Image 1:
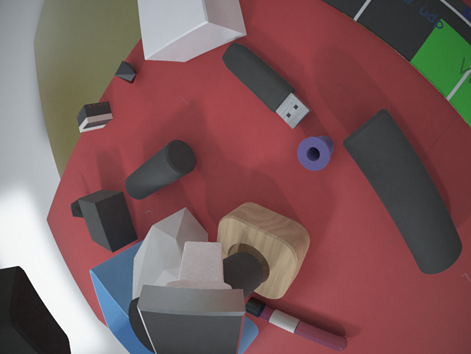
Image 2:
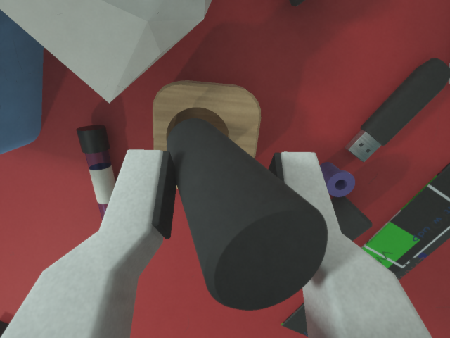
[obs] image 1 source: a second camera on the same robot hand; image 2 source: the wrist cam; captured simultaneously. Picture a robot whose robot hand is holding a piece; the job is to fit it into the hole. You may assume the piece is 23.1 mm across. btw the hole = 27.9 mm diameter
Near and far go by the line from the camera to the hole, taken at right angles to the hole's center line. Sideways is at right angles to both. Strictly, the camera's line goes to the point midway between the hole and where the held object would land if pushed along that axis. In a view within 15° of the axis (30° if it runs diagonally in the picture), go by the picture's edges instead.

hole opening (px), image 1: (247, 264)
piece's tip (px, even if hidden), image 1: (245, 270)
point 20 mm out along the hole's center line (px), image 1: (226, 285)
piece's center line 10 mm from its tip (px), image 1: (236, 277)
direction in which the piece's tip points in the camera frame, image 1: [0.51, 0.00, 0.86]
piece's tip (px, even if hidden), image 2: (194, 145)
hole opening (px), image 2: (198, 139)
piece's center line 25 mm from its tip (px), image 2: (208, 166)
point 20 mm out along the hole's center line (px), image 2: (192, 154)
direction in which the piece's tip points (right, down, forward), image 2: [-0.31, -0.37, 0.87]
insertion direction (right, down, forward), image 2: [-0.01, -0.39, 0.92]
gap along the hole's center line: 4.1 mm
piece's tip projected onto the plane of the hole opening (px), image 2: (195, 142)
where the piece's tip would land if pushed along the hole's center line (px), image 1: (249, 266)

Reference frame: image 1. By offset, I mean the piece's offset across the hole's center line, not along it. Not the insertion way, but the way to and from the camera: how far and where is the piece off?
0.7 mm too far from the camera

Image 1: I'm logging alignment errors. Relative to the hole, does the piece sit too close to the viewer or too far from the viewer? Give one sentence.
It sits too far from the viewer.

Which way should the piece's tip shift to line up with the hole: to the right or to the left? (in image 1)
left

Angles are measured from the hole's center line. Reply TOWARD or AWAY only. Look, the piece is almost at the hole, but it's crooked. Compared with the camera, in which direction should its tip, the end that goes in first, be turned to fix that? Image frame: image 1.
TOWARD
